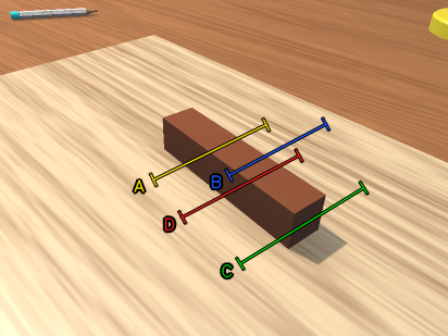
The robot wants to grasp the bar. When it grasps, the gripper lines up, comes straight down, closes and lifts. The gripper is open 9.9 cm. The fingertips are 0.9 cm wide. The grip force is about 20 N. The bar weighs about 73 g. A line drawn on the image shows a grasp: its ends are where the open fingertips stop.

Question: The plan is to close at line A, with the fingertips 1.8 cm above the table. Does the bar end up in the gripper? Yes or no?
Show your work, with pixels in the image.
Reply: Open fingertips: (153, 179) and (266, 124)
Way in: clear.
The fingers overlap it by 0.8 cm from their tips.
Width at the pads: 2.5 cm
Once gripped, the pads press on it head-on.
Weight: about 73 g
Center of mass: (233, 168), 1.8 cm horizontally from the middle of where it's gripped
The pads can hold that.
Answer: Yes
